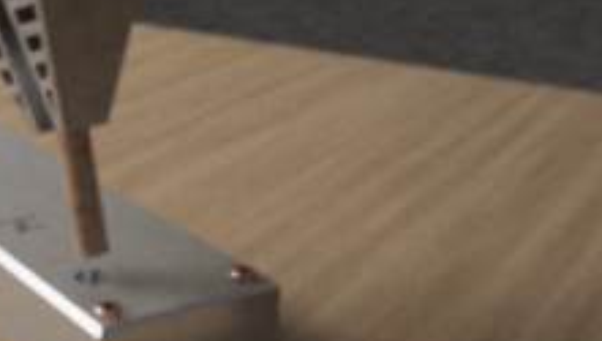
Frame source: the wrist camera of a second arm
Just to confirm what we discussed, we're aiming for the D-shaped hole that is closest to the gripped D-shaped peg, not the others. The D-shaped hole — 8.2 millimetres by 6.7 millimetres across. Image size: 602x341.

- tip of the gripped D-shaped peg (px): (93, 254)
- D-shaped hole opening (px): (94, 276)
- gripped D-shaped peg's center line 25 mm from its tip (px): (74, 133)
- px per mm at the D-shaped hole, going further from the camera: 2.0
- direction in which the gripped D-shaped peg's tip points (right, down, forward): [0.15, 0.98, 0.12]
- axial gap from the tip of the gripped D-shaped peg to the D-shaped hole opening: 4.8 mm
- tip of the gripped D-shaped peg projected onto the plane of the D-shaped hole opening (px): (94, 275)

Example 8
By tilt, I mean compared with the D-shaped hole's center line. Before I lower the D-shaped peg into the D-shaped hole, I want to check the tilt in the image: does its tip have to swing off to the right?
No

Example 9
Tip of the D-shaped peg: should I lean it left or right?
Left.

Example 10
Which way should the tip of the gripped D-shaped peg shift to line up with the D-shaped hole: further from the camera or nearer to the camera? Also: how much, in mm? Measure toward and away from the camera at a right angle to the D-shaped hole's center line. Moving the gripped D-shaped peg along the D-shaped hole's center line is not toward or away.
nearer, 0.2 mm

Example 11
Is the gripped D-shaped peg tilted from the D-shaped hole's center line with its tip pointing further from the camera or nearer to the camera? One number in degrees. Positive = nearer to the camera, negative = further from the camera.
15

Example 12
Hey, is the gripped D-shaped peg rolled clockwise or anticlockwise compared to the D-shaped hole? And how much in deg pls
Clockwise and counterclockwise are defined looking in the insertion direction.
Can't tell exactly from this view: somewhere between 25° clockwise and 11° anticlockwise. I'd look again from closer, or from another side.

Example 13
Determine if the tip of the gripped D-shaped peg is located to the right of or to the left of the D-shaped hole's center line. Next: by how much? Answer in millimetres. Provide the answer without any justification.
left, 0.1 mm

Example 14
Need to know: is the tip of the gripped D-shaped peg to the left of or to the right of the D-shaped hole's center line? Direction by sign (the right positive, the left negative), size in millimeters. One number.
-0.1
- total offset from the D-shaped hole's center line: 0.2 mm
